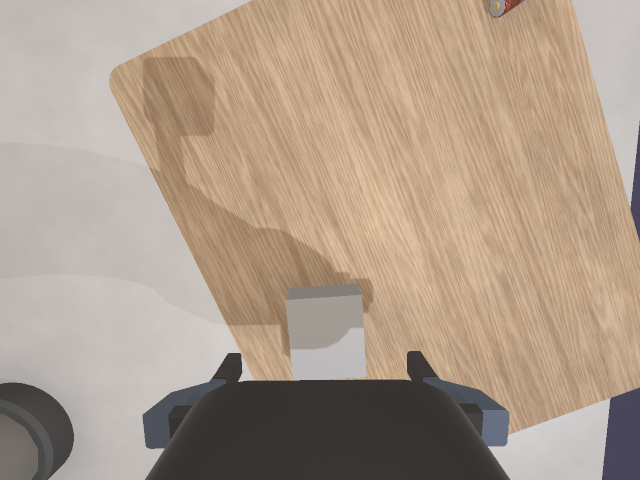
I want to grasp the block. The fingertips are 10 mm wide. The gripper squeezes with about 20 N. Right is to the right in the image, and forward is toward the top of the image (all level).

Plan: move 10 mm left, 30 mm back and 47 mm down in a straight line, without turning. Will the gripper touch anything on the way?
No
